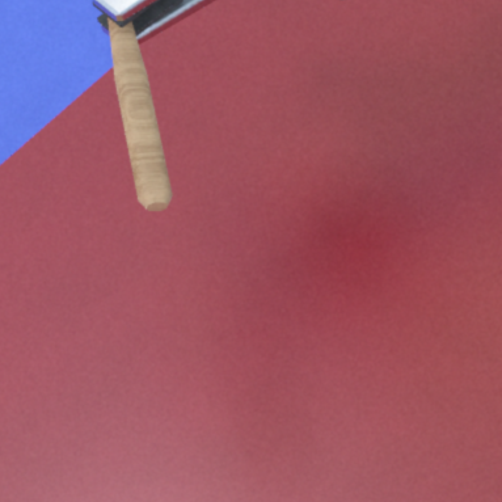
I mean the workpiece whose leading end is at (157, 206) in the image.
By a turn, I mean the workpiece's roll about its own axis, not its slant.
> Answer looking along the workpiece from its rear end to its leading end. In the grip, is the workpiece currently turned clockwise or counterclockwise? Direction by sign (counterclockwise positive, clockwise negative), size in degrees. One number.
16.9
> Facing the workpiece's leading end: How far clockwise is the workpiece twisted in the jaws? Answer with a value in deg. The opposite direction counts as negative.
16.9
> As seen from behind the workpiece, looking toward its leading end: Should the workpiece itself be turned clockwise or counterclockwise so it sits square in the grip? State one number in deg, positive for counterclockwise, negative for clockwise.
-16.9
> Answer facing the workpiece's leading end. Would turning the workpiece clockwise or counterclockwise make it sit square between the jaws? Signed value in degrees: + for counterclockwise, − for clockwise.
16.9
